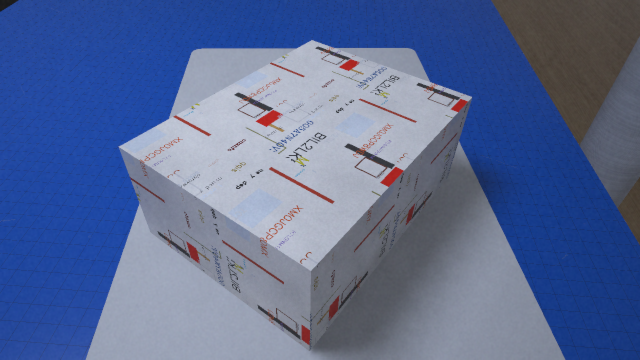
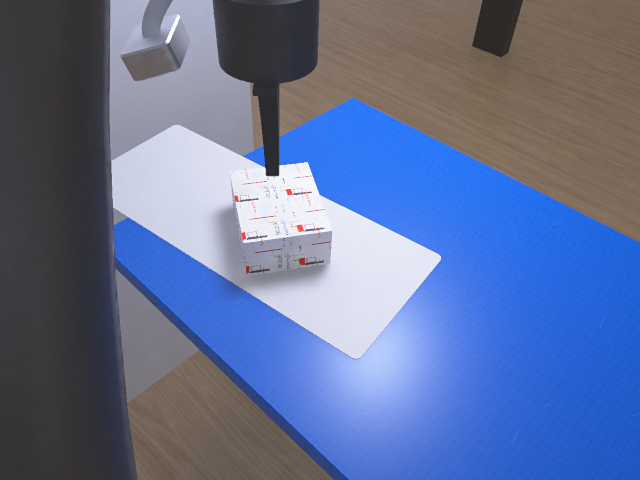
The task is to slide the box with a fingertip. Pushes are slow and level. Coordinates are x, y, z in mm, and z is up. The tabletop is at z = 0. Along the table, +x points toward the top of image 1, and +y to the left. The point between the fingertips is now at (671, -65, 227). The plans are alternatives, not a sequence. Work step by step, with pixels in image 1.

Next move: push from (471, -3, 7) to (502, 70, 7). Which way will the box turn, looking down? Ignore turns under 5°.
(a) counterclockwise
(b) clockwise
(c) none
Center of mass: (310, 164)
Path: (426, 345) to (269, 283)
Looking along the push, its line passes 66 mm left of the center of mass.
Pushing on the left turns it clockwise.
Answer: b

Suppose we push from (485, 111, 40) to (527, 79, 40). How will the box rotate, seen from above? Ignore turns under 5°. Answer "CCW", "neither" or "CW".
Center of mass: (310, 164)
Path: (164, 271) to (252, 201)
The line of the push goes through the center of mass.
That leaves almost no lever to turn it.
Answer: neither

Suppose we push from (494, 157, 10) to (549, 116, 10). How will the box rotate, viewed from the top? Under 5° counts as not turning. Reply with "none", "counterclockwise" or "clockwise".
Center of mass: (310, 164)
Path: (87, 291) to (197, 209)
Looking along the push, its line passes 42 mm left of the center of mass.
Pushing on the left turns it clockwise.
Answer: clockwise
